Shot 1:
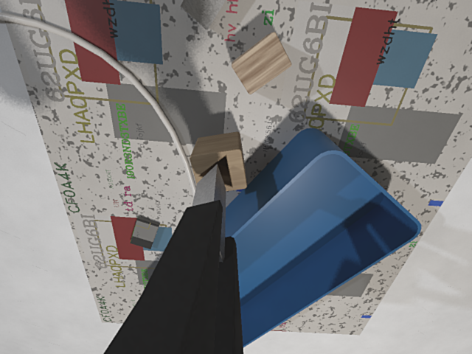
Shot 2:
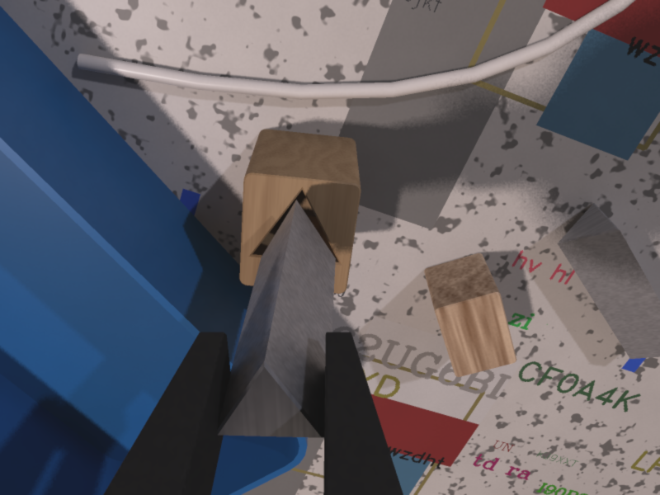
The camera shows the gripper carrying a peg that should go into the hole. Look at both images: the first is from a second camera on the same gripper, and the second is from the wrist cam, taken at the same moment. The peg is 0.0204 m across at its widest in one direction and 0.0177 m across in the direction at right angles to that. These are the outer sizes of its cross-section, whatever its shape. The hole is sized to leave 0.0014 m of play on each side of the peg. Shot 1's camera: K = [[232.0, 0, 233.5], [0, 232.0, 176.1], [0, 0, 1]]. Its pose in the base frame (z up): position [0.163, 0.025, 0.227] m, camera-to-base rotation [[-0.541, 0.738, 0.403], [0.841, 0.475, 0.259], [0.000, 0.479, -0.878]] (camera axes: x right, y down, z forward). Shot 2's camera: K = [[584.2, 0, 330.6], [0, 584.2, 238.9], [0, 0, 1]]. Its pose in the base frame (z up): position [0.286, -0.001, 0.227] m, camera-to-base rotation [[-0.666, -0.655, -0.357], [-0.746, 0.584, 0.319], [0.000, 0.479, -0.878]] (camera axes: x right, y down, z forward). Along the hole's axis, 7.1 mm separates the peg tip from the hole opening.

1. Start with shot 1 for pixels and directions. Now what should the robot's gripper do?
Turn the peg 6 deg clockwise, as seen from its tail end. Shift the peg 3.3 mm to the right and 1.0 mm toward the viewer. Then push it straight in.
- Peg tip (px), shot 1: (213, 178)
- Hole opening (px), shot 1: (219, 173)
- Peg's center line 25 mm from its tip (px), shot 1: (211, 200)
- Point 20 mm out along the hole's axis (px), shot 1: (217, 187)
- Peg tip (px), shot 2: (297, 238)
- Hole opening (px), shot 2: (297, 237)
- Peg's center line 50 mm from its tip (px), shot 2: (276, 364)
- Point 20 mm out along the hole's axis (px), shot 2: (293, 275)
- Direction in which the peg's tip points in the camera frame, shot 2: [0.03, -0.49, 0.87]
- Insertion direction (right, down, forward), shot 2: [0.00, -0.48, 0.88]
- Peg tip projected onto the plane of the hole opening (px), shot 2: (299, 226)
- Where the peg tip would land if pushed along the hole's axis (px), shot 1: (214, 173)

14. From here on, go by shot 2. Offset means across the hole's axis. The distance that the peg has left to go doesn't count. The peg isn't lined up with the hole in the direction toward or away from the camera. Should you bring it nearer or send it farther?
Farther

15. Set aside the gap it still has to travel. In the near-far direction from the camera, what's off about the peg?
It's too near the camera.
